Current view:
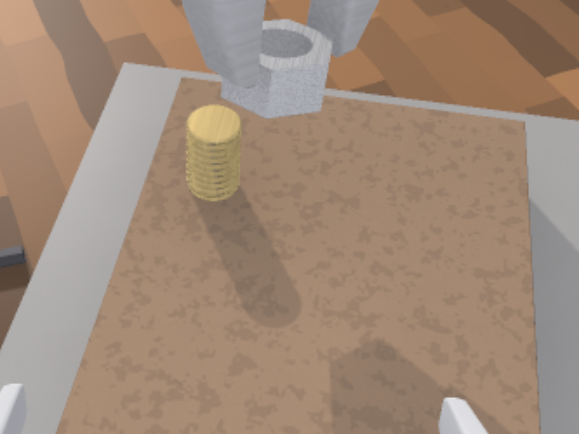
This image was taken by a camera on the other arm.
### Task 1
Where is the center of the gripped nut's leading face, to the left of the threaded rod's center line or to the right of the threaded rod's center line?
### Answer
right

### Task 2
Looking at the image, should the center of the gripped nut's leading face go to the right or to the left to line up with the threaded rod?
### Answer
left

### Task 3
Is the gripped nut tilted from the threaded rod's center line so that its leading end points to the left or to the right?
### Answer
left

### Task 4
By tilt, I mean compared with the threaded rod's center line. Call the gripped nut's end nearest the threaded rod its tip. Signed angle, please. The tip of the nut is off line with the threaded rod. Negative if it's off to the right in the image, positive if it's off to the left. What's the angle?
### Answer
2°

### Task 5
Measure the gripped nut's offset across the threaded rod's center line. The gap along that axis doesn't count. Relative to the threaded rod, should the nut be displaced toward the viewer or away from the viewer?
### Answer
Away from the viewer

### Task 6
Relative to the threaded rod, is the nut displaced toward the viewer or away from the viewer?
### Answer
Toward the viewer

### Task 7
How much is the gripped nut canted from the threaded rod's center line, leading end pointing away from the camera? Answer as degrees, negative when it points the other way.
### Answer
-11

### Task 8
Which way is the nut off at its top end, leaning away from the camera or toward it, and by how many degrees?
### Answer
Away from the camera, 11°
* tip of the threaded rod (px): [214, 122]
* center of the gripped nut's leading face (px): [274, 91]
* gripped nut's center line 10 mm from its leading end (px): [280, 43]
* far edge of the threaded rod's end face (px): [215, 104]
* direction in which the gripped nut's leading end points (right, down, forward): [-0.03, 0.75, 0.66]
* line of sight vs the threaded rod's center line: 48°
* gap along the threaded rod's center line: 10 mm
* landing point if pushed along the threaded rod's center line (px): [270, 130]
